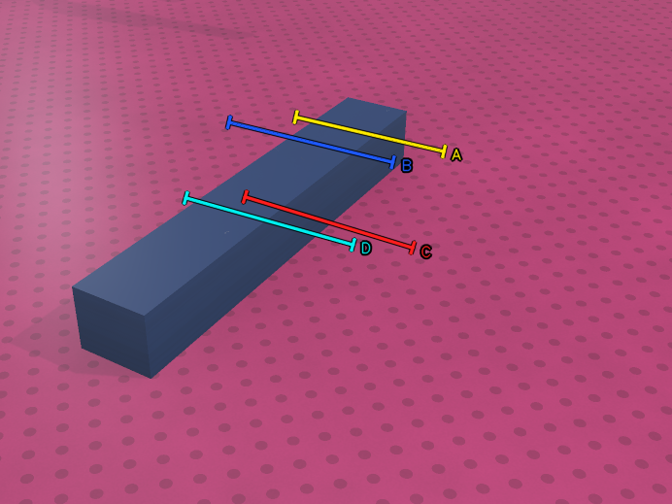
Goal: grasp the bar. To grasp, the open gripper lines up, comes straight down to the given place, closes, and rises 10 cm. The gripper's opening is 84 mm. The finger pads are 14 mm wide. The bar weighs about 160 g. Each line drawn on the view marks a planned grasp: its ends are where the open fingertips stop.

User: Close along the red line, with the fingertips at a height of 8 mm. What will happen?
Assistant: It's held firmly, and lifts cleanly.
